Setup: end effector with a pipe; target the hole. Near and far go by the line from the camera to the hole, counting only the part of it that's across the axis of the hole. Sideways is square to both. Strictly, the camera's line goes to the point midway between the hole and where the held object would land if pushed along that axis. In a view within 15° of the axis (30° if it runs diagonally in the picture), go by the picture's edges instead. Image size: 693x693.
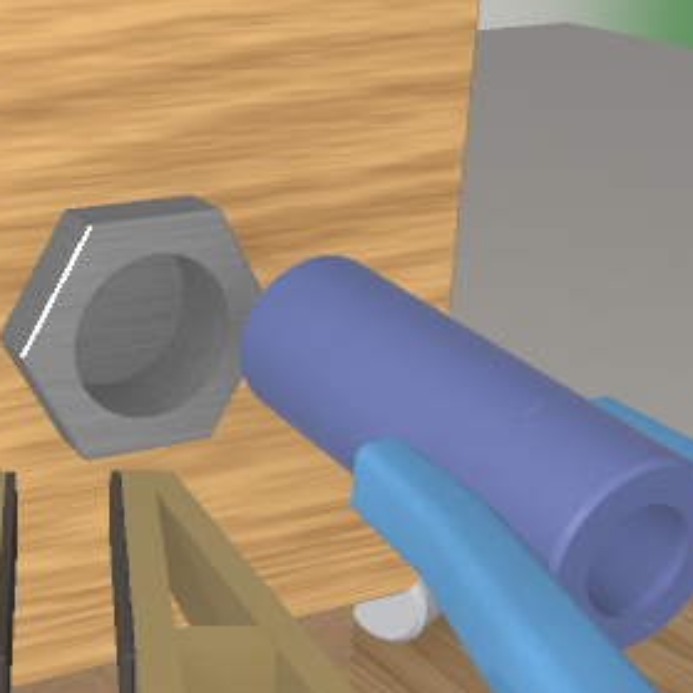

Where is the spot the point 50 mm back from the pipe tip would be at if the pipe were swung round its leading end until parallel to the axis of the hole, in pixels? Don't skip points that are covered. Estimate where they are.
(517, 456)
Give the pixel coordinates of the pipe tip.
(314, 335)
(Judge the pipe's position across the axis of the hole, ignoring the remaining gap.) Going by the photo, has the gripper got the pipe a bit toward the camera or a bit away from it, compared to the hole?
A bit away from the camera, 21.4 mm.
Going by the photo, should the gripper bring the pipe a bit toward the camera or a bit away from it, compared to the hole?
A bit toward the camera, 21.4 mm.
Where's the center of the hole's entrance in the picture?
(153, 337)
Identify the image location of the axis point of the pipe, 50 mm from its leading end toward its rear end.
(515, 475)
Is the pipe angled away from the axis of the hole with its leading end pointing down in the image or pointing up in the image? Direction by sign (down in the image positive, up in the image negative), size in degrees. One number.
-3
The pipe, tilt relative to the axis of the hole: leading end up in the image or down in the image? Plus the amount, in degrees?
Up, 3°
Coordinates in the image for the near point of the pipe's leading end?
(258, 297)
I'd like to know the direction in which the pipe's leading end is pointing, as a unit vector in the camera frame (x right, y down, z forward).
[-0.41, -0.36, 0.84]
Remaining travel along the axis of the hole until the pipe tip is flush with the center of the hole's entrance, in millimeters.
7.0 mm
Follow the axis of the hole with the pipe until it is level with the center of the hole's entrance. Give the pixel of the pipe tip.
(291, 321)
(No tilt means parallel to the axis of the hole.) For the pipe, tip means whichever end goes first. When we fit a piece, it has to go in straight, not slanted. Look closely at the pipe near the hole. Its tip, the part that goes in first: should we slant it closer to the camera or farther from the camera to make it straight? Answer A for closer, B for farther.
B
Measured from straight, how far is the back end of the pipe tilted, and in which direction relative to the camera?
2°, away from the camera
